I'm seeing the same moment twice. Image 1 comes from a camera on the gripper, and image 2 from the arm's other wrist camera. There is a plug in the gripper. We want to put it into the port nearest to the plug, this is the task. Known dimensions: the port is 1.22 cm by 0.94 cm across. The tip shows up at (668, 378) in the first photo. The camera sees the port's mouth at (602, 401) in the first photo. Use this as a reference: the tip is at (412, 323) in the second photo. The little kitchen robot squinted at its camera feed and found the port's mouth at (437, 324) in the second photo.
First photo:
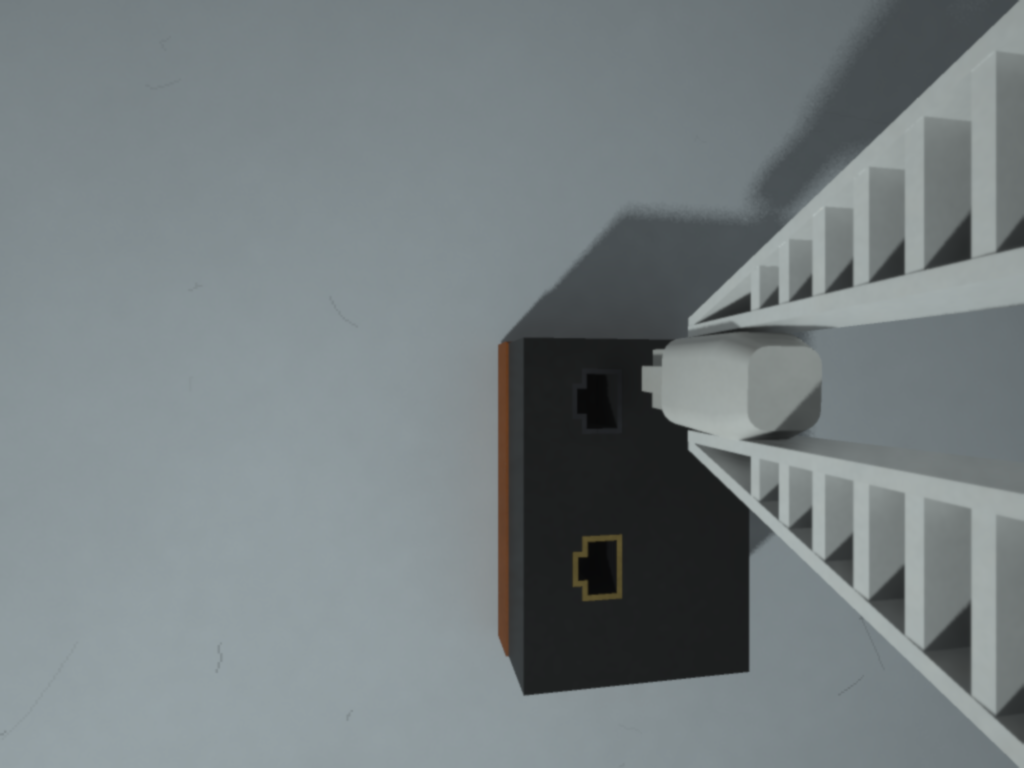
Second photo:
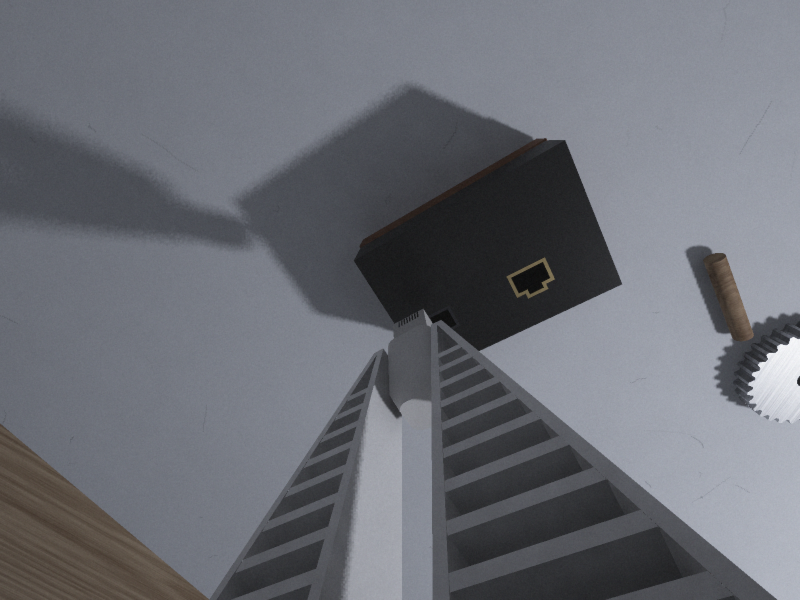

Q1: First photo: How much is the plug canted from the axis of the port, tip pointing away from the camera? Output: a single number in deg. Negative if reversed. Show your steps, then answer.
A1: If it were straight, the plug would be seen about 26° from end-on
It's seen about 20° from end-on
Its rear end leans 26 - 20 = 6° towards the camera, so its tip points away from the camera
Answer: 6
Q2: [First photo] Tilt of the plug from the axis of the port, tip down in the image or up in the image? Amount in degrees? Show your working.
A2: Tip at (668, 378)
30 mm back along its center line: (740, 384)
If it were straight, that would be at (758, 376)
The difference has a component of 8.6 px down in the image
At about 6.63 px/mm, that's 8.6 / 6.63 = 1.3 mm
Its rear end leans asin(1.3 / 30) = 2° that way, so its tip points up in the image
Answer: up, 2 degrees
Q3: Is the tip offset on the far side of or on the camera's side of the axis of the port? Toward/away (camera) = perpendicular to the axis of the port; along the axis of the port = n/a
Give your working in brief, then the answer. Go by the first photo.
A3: The first photo: tip at (668, 378), port at (602, 401)
The second photo: tip at (412, 323), port at (437, 324)
Let g be the gap along the axis, d the offset away from the first photo's camera, and s the offset downward in the first photo
s ≈ -5.2 mm
In the first photo it looks 12.8 mm out along the axis: 0.34 g + 0.94 d + 0.06 s = 12.8
In the second photo it looks -1.1 mm out along the axis: 0.44 g - 0.84 d - 0.32 s = -1.1
Solving: g = 12.0 mm, d = 9.6 mm
Answer: far side
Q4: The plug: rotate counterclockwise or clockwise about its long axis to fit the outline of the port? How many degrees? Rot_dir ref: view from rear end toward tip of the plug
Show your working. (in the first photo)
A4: Across its tip, its midline runs from (667, 407) to (668, 350)
Matched to the port, that would run from (667, 407) to (668, 350)
So it's rolled about 0°
Answer: 0 degrees
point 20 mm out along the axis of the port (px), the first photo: (639, 404)
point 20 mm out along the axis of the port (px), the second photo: (440, 351)
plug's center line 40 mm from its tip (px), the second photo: (425, 405)
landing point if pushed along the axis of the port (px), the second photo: (413, 309)
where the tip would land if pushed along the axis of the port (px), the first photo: (643, 379)
